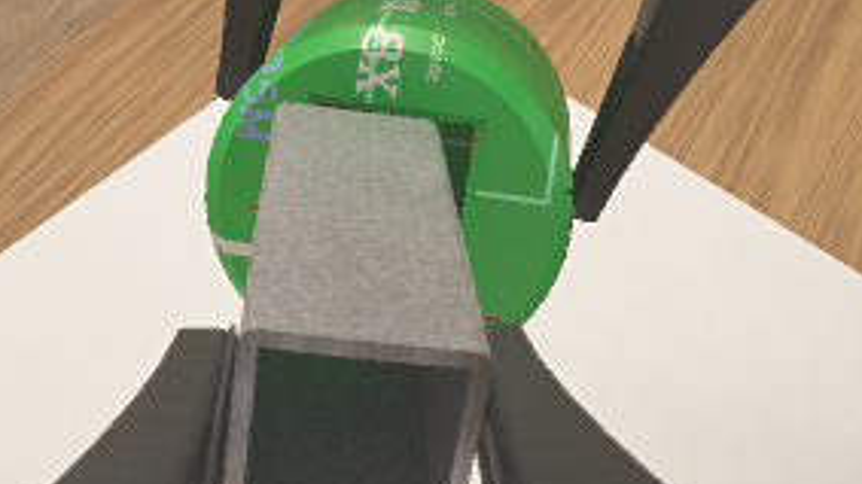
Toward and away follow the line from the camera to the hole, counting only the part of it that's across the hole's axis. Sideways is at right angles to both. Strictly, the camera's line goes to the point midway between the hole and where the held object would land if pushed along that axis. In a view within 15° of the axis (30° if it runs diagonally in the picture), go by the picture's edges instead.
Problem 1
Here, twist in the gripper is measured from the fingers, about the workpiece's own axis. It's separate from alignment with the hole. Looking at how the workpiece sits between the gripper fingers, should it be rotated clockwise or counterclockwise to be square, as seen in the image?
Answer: Counterclockwise
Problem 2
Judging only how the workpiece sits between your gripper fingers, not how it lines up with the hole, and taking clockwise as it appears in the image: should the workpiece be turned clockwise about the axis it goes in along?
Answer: No
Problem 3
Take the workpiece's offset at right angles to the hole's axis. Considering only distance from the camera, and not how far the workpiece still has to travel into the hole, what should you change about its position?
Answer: Move it farther from the camera
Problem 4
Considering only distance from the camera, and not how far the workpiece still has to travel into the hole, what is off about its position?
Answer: It is too close to the camera
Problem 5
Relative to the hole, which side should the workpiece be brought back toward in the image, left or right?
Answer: Right
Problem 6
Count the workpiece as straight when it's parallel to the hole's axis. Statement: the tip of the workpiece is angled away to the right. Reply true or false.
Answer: false
